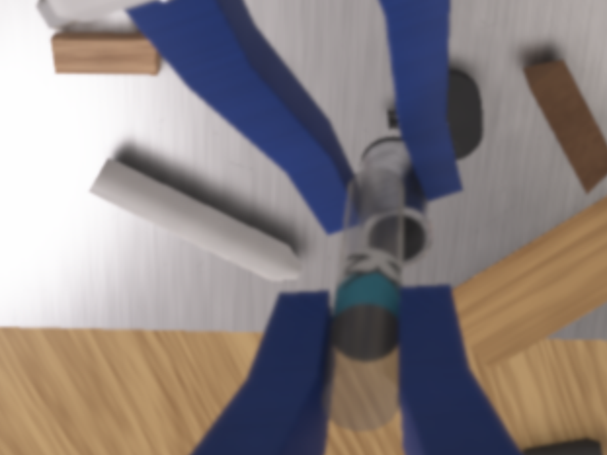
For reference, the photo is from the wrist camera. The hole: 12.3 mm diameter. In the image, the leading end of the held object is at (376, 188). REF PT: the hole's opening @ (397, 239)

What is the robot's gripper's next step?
Tilt the held object's rear end 3° to the right and 3° further from the camera, pivoting on its tip. Shift the held object 3.8 mm to the right and 13.4 mm further from the camera. Then push it straight in.
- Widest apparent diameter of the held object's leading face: 50 px
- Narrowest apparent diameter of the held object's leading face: 43 px
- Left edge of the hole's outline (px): (367, 241)
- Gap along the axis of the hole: 1.2 mm
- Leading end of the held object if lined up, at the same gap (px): (397, 242)
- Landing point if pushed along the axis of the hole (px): (376, 185)
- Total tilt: 4°
